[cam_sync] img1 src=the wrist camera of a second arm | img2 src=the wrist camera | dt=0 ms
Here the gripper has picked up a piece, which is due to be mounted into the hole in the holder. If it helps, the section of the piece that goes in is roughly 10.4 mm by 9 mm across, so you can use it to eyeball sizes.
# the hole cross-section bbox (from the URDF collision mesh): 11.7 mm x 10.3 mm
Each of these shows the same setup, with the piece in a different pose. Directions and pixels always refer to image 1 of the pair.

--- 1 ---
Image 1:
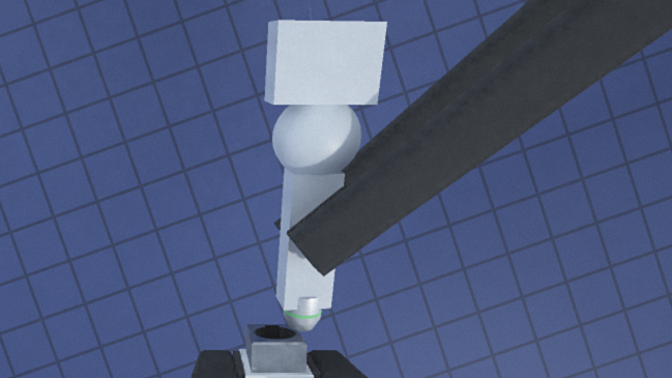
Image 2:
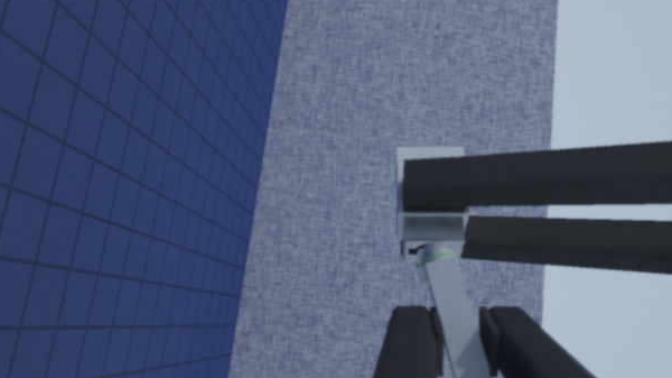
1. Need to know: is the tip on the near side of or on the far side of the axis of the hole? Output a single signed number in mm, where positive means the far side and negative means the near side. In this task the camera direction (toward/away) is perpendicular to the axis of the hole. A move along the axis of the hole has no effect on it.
1.2

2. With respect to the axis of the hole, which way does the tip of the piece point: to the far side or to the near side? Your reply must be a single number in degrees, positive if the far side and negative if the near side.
11

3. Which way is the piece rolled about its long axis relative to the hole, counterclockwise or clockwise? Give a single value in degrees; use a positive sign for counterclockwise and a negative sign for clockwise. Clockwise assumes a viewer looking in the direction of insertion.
7

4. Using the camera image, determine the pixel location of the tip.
[300, 325]

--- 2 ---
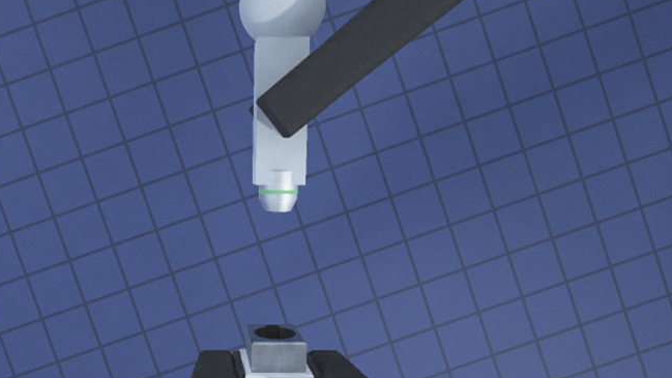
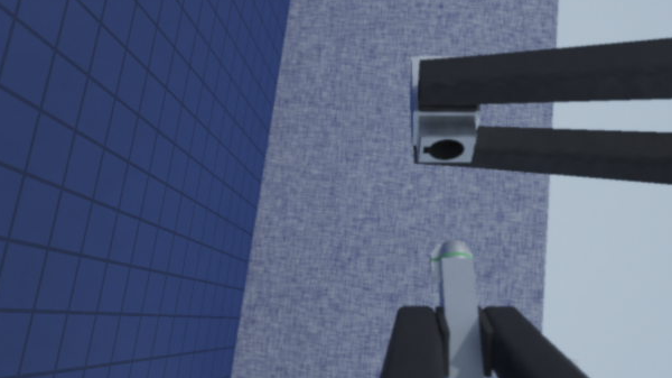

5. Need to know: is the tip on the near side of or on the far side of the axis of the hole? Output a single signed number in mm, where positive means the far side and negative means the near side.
0.0

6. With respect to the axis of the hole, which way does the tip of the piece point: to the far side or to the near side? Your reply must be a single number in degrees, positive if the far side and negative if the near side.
0

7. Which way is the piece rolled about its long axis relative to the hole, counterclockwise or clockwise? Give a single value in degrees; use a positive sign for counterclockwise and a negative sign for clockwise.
0

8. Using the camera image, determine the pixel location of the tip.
[277, 210]

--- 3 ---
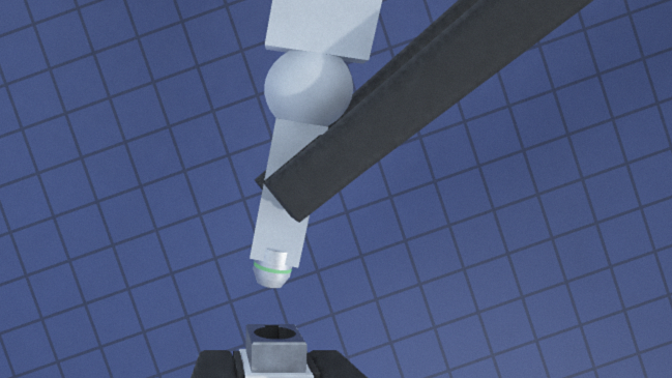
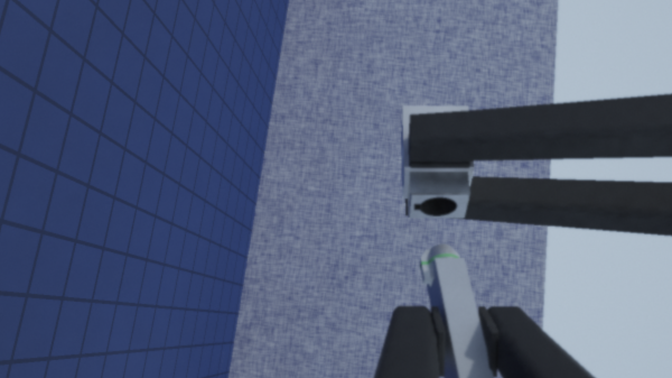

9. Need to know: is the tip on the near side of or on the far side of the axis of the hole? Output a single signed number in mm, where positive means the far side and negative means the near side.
-0.3

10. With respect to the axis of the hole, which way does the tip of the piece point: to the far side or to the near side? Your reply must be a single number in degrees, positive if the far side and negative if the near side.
5

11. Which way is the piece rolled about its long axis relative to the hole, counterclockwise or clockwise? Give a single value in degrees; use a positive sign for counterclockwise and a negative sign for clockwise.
-8

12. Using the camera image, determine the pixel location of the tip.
[269, 283]

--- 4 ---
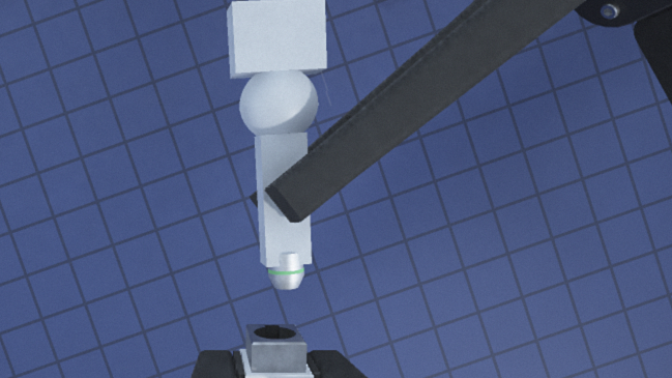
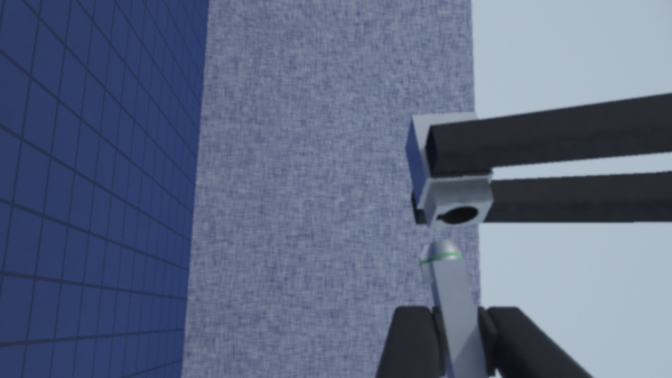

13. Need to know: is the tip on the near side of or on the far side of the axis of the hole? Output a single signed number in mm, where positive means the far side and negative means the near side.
8.5

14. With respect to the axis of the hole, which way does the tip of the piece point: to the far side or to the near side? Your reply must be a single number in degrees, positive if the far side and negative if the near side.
1

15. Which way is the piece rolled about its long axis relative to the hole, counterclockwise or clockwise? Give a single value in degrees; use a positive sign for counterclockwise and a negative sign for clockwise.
5

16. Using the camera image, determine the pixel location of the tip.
[286, 286]
